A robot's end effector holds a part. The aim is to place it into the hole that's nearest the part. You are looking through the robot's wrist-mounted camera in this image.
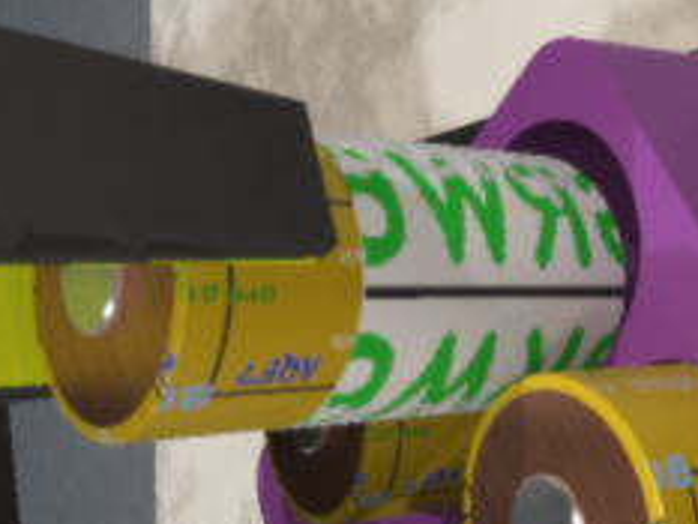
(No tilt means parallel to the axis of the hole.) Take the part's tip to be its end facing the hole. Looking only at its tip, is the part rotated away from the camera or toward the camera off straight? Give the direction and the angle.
Away from the camera, 7.1°
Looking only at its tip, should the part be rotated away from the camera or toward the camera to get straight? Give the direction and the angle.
Toward the camera, 7.1°
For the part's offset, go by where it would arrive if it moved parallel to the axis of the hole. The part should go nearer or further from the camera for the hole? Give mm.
Nearer, 1.8 mm.
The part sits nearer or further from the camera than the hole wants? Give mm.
Further, 1.8 mm.
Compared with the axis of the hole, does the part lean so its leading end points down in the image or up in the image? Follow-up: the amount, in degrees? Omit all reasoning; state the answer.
down, 1.0°
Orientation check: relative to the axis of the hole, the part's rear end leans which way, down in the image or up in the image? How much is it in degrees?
up, 1.0°
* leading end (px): (529, 279)
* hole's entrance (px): (549, 248)
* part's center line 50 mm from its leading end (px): (197, 276)
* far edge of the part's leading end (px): (446, 278)
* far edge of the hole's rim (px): (473, 249)
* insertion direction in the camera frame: [0.82, 0.00, 0.57]
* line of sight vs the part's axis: 43.7°
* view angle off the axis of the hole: 49.9°
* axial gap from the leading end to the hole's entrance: 2.0 mm
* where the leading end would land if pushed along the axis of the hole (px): (541, 279)
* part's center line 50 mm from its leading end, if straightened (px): (171, 284)
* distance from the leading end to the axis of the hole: 4.6 mm
